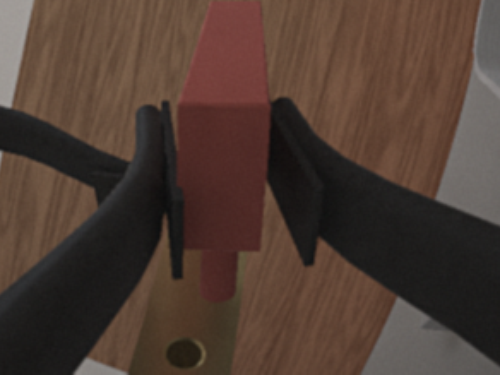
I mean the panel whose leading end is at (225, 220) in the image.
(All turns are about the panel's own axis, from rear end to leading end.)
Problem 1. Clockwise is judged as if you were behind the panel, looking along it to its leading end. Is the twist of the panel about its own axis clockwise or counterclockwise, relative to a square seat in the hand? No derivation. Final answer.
clockwise
